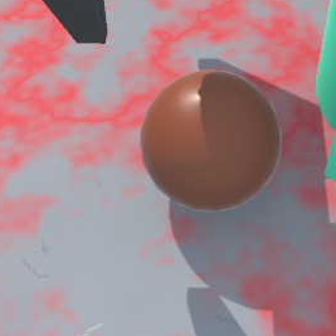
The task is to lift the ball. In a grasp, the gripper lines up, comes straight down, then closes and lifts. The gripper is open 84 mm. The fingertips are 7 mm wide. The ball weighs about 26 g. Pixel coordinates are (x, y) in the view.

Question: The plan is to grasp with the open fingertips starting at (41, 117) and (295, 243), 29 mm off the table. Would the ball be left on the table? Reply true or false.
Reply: true
